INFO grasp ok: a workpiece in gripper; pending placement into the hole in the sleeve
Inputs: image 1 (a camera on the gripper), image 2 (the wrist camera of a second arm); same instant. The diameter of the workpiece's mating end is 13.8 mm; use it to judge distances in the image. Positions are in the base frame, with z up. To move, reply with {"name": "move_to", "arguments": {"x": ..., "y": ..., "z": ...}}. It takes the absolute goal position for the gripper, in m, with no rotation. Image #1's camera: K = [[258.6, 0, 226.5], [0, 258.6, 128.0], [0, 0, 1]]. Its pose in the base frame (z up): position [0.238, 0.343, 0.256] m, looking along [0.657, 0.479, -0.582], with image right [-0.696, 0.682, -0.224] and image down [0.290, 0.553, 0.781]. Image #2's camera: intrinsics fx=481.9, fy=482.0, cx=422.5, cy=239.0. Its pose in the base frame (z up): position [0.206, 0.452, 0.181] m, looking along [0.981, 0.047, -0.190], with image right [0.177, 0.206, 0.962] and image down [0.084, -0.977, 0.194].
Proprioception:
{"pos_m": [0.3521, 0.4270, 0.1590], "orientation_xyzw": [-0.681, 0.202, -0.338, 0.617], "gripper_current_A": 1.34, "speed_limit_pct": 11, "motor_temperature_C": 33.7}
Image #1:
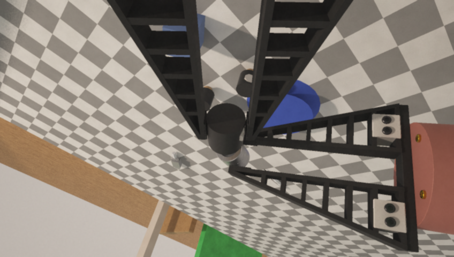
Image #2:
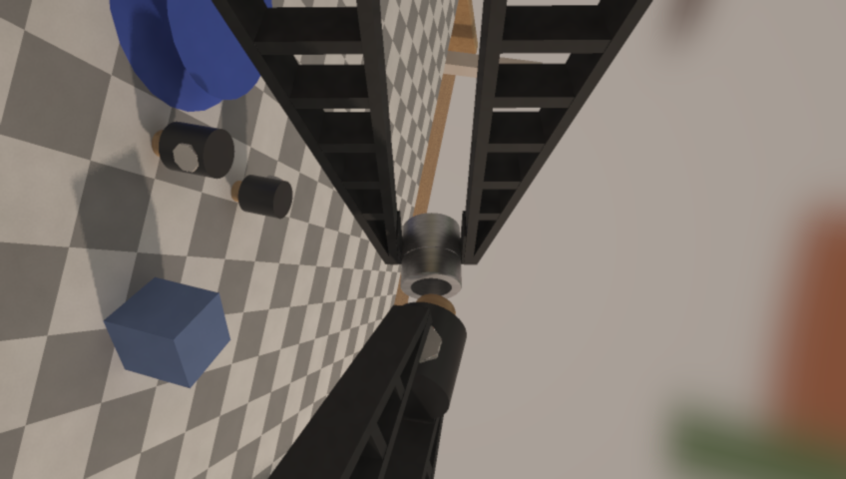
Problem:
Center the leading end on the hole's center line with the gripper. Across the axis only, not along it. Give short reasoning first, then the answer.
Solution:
Now at [0.3521, 0.4270, 0.1590]
Move by [0.0003, -0.0006, -0.0015]
x: 0.3521 + 0.0003 = 0.3524
y: 0.4270 - 0.0006 = 0.4264
z: 0.1590 - 0.0015 = 0.1575
Answer: {"name": "move_to", "arguments": {"x": 0.3524, "y": 0.4264, "z": 0.1575}}

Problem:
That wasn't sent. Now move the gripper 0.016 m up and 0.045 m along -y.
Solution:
{"name": "move_to", "arguments": {"x": 0.3521, "y": 0.3820, "z": 0.1750}}
